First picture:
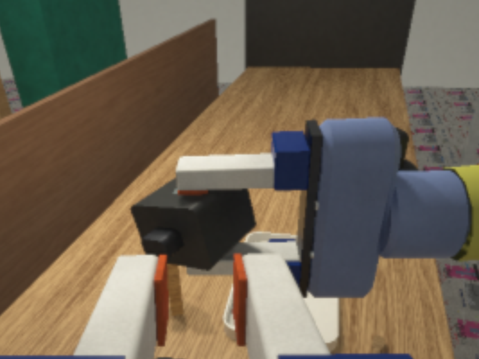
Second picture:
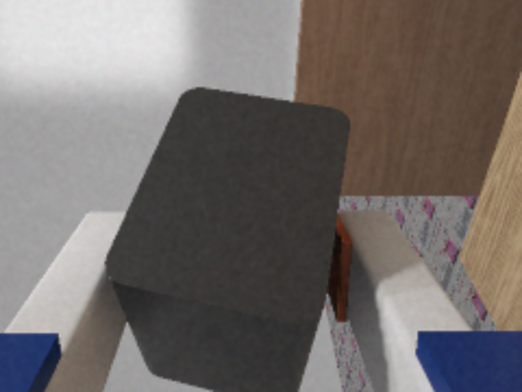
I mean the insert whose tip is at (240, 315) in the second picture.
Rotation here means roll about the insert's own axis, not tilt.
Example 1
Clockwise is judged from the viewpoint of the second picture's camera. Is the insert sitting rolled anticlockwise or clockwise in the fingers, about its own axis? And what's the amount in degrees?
Clockwise, 14°
